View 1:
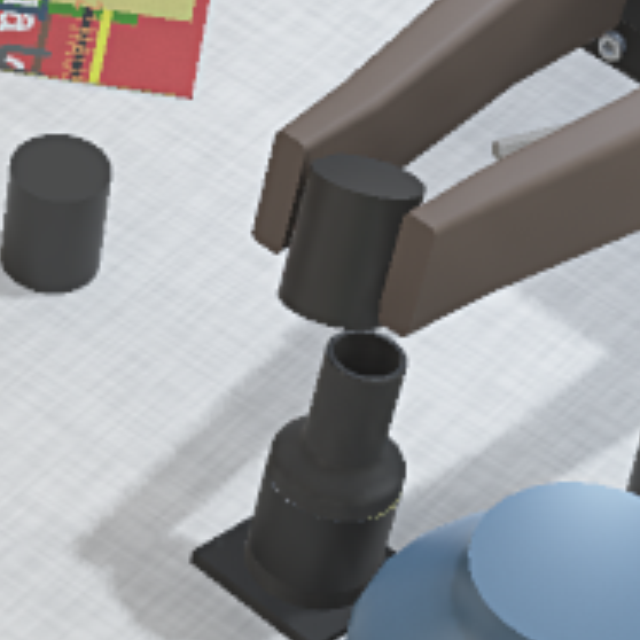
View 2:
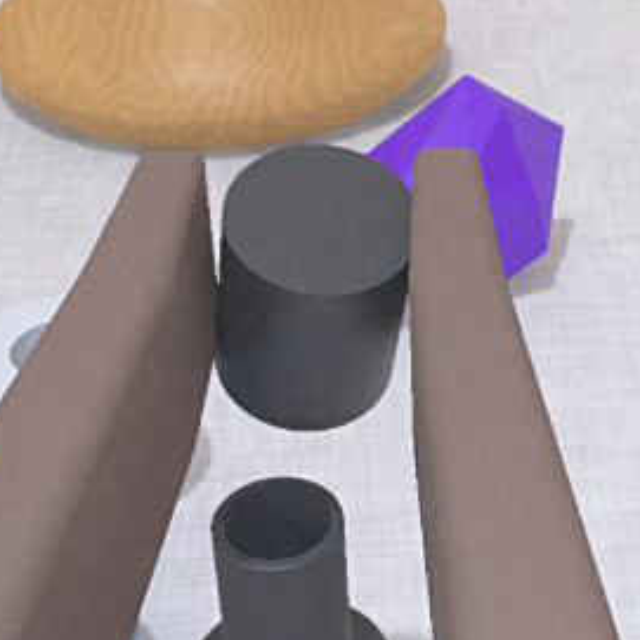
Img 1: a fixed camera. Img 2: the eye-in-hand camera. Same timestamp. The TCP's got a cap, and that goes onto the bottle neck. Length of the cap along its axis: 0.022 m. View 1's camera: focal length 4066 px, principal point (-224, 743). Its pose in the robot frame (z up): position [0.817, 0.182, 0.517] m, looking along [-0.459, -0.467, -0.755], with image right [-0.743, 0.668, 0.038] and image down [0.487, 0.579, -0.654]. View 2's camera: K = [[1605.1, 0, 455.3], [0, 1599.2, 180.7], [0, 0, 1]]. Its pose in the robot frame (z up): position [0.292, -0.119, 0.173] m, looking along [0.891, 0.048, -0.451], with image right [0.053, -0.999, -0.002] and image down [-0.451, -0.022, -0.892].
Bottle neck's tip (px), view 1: (367, 354)
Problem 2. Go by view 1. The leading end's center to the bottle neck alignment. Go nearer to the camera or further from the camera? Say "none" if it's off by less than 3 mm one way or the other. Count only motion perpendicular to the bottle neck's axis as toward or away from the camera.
Further
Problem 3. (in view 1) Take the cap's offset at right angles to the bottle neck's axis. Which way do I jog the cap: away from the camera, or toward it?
away
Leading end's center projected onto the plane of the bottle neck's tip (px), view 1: (316, 370)
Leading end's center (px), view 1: (333, 307)
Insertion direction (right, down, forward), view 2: [0.01, 0.85, 0.53]
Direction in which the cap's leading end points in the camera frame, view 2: [-0.14, 0.66, 0.74]
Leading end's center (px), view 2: (304, 357)
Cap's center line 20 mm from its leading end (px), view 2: (320, 231)
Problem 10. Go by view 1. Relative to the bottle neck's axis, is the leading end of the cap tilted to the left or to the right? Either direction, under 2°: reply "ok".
ok
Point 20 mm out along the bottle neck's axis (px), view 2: (263, 362)
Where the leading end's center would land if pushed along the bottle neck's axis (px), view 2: (311, 455)
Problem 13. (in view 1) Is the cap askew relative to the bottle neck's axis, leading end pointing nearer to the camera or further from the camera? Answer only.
Nearer
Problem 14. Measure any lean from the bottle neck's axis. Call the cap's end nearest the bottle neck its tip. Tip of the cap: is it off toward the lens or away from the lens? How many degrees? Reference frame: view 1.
Toward the lens, 18°
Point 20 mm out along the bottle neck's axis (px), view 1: (393, 257)
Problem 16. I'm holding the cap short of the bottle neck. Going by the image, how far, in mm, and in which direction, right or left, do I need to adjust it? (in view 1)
7.1 mm, right
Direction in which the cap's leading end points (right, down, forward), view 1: [-0.19, 0.87, 0.46]
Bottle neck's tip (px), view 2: (277, 520)
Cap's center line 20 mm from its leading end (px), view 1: (365, 188)
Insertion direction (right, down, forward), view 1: [-0.10, 0.69, 0.71]
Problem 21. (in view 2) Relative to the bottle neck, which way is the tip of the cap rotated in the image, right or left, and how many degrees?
Left, 6 degrees
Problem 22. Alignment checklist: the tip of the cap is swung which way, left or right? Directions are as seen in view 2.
left
